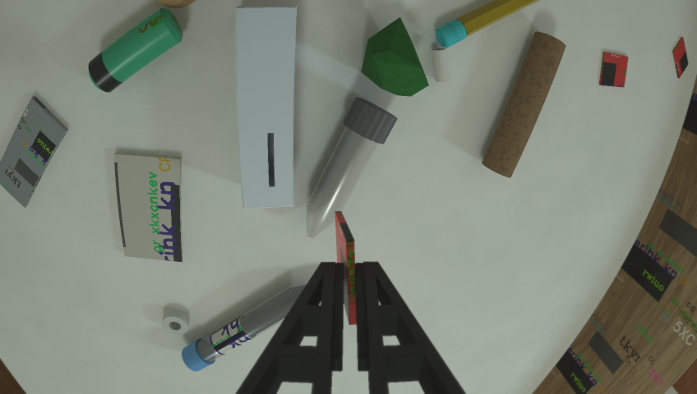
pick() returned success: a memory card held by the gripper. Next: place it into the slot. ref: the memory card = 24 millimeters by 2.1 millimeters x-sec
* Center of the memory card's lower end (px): (339, 245)
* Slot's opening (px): (271, 160)
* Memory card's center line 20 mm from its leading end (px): (346, 267)
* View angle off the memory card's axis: 19.4°
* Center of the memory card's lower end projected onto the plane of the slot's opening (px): (319, 187)
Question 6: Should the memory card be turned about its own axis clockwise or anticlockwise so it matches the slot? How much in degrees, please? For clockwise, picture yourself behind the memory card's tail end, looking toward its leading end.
2.5° clockwise
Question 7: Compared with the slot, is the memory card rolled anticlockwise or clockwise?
Anticlockwise
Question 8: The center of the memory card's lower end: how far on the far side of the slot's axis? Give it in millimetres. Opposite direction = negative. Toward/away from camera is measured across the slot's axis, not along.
17.5
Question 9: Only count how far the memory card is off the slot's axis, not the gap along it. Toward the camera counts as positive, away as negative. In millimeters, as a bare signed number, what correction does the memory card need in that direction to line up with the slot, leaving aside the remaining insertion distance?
17.5
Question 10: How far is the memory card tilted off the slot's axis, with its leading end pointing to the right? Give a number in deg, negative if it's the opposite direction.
3.0
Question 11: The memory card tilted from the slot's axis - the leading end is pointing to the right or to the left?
Right
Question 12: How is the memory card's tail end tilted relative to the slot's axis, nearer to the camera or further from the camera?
Nearer
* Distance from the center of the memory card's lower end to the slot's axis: 25.0 mm
